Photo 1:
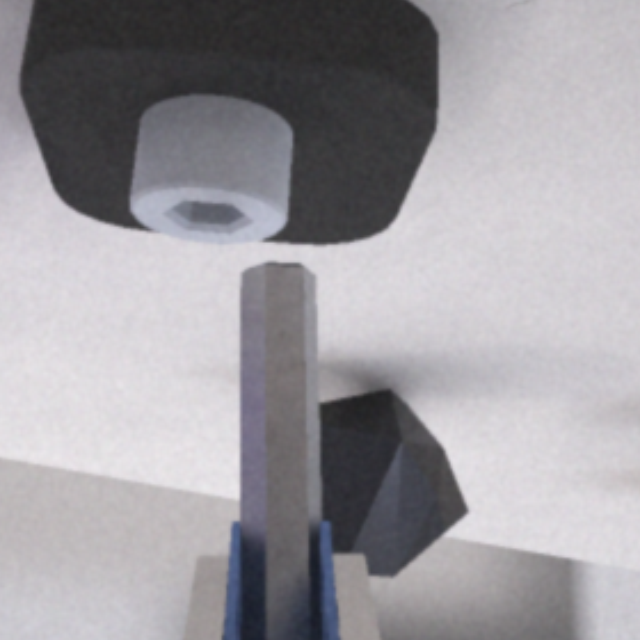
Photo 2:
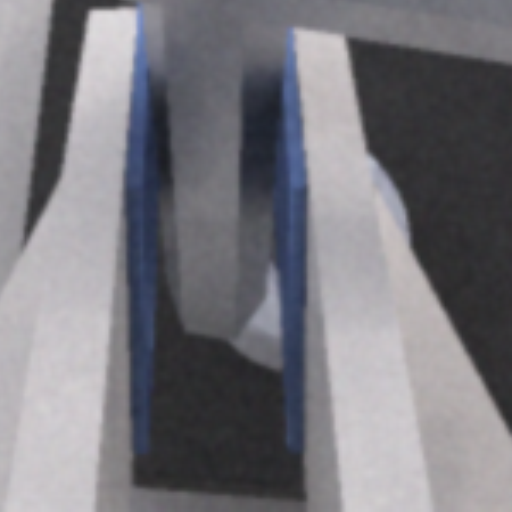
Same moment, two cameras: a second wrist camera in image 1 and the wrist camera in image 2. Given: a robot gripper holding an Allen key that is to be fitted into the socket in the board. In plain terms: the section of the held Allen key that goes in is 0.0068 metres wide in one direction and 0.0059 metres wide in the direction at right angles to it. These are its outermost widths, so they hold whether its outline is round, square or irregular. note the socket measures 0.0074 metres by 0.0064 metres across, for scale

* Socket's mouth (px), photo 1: (208, 217)
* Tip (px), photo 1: (278, 270)
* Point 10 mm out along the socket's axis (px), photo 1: (197, 318)
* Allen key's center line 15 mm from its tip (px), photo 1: (280, 442)
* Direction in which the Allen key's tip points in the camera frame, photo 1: [-0.01, -0.95, 0.32]
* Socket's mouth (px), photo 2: (308, 234)
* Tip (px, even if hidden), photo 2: (216, 290)
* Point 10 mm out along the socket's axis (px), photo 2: (325, 200)
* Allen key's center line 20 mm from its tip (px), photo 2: (215, 195)
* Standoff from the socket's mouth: 6.5 mm
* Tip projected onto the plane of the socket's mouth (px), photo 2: (209, 308)
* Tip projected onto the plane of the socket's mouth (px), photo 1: (283, 202)
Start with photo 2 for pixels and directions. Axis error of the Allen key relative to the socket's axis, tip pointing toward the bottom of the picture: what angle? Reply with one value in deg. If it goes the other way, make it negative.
+4
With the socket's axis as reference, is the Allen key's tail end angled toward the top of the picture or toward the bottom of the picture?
Up
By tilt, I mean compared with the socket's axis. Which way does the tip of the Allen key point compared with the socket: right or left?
Right
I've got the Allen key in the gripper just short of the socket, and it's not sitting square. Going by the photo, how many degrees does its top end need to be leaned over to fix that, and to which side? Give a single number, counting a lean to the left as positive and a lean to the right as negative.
-4°
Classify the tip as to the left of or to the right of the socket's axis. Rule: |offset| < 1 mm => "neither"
Left
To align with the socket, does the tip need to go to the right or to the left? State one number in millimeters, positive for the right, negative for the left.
+7.2
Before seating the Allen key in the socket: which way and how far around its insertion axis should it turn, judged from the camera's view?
counterclockwise 6°
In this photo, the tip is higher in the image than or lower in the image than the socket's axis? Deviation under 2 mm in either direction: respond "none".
Lower
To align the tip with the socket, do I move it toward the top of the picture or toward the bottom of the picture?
Up
